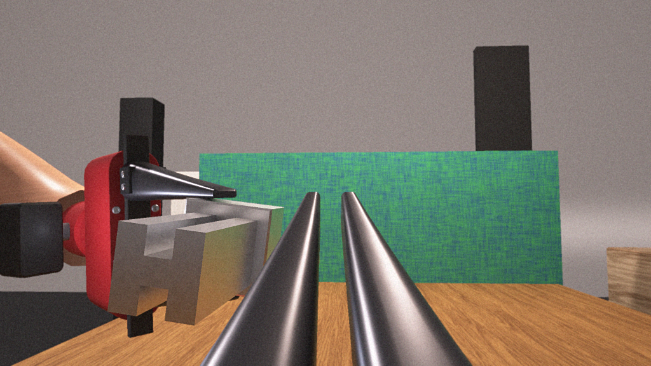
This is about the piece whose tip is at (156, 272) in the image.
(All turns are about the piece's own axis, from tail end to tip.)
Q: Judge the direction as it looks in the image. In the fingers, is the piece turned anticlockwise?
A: No

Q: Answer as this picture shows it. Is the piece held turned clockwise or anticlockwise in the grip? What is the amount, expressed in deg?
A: 9 degrees clockwise

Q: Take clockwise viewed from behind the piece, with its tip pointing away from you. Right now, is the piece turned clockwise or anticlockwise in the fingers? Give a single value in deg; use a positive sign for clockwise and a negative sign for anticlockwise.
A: -9

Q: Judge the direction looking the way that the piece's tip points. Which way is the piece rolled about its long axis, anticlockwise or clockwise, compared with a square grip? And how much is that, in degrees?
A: 9 degrees anticlockwise
